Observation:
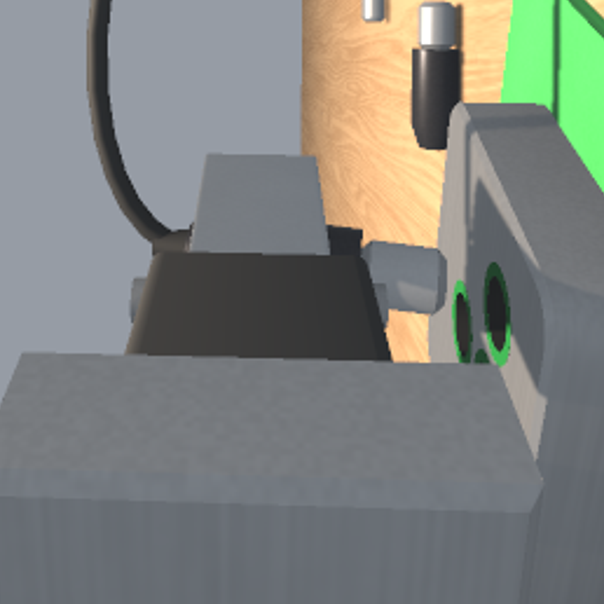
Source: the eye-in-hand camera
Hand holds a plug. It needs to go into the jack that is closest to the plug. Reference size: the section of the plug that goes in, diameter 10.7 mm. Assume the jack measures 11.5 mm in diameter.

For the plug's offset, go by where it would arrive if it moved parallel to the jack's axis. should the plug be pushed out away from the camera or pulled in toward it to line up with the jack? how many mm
pulled in toward the camera, 3 mm
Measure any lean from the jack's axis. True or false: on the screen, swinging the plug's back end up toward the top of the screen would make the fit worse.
True
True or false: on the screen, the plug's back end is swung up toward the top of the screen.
True
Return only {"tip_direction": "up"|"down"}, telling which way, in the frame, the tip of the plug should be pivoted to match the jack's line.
{"tip_direction": "up"}
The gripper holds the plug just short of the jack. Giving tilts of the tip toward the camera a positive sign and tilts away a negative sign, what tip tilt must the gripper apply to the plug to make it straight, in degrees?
-6°
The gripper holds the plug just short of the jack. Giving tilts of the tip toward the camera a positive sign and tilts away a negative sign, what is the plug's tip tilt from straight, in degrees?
+6°
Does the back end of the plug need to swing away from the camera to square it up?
No
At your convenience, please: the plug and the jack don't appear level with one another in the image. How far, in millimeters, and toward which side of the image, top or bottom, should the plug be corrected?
Toward the bottom, 5 mm
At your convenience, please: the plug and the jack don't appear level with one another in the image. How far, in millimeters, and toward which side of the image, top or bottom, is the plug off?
Toward the top, 5 mm
